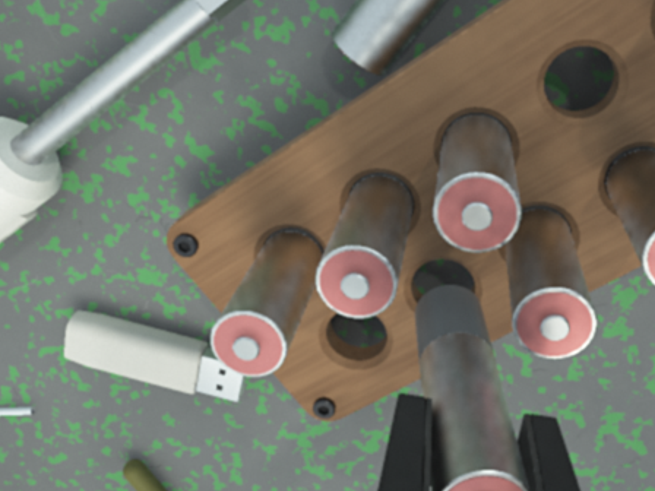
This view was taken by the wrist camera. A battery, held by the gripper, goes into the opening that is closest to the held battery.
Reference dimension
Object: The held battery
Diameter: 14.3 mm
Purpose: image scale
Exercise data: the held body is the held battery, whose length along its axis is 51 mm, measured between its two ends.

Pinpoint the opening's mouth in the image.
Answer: [442, 291]
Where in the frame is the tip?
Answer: [448, 313]
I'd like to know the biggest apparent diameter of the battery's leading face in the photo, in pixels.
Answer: 68 px
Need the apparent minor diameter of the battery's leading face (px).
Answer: 57 px
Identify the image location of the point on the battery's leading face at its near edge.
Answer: [450, 283]
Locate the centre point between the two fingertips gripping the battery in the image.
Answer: [472, 429]
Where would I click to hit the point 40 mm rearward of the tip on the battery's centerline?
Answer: [474, 457]
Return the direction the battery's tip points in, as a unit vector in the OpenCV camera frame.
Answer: [-0.05, -0.38, 0.92]
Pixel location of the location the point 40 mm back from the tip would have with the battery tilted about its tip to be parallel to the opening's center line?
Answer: [439, 454]
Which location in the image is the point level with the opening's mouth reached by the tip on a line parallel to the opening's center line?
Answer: [450, 286]
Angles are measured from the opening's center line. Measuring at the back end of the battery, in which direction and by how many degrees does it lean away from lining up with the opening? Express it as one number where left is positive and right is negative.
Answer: -8°
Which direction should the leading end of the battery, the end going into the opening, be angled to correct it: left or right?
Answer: right
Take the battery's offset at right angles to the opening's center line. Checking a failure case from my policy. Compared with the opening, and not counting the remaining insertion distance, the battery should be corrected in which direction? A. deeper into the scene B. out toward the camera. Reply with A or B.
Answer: A
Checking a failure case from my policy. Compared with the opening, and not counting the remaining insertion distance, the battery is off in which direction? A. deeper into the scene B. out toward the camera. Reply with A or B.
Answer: B
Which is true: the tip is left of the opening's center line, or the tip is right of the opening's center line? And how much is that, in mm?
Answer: Right, 1.6 mm
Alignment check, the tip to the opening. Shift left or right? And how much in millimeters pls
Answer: Left, 1.6 mm
